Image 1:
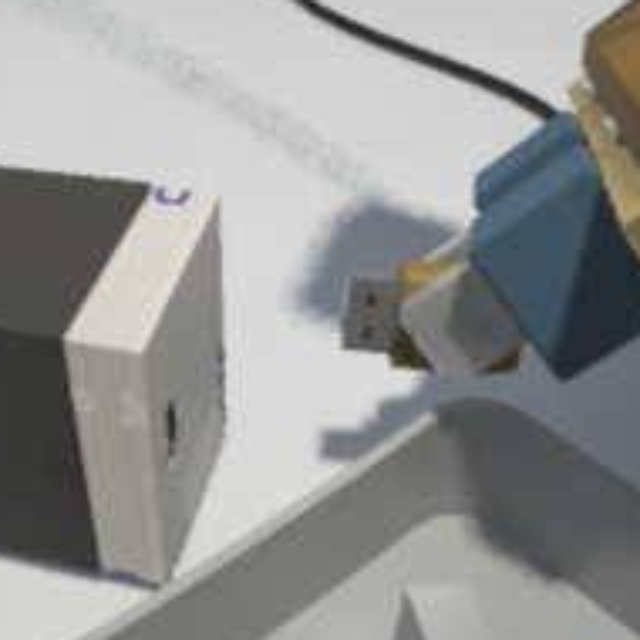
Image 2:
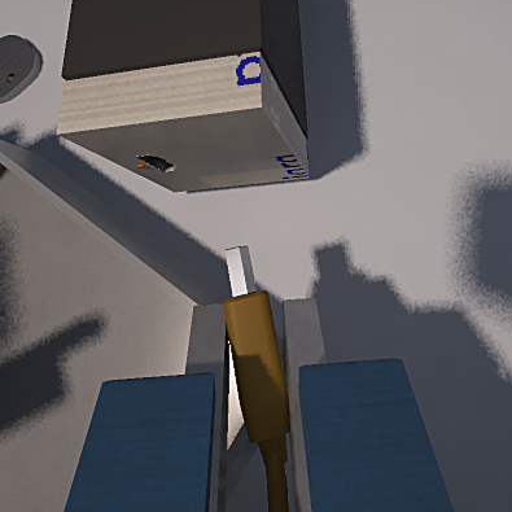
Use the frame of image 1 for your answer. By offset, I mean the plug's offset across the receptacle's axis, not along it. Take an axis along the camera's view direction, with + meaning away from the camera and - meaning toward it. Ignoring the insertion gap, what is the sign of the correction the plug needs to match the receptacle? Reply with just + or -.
-

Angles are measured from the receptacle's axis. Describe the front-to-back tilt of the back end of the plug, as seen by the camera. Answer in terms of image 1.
Leaning away from the camera

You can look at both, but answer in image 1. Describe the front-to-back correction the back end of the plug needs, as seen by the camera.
Leaning toward the camera

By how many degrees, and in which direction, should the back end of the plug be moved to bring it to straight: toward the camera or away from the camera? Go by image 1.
9°, toward the camera

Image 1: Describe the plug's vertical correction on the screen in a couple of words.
Move it down

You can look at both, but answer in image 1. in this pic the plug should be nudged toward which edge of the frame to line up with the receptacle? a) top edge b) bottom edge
b

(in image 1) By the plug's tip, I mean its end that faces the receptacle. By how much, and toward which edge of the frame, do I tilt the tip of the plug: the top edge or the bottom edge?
3° toward the top edge

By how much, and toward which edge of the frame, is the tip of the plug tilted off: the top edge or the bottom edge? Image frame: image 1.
3° toward the bottom edge

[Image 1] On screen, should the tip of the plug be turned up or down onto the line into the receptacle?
up
